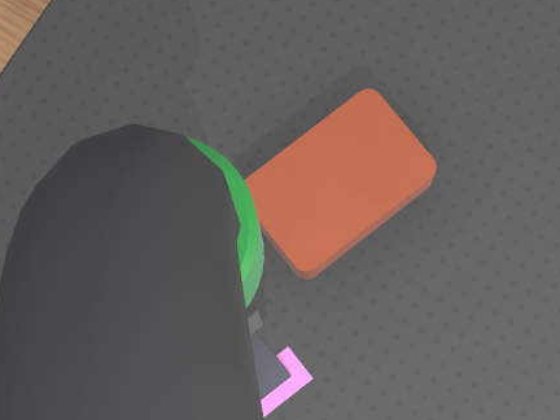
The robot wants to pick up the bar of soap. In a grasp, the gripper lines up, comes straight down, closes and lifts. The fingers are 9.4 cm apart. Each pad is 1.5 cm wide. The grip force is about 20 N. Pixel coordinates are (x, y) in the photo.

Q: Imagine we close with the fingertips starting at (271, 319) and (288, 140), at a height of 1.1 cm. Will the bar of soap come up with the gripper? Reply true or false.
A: false
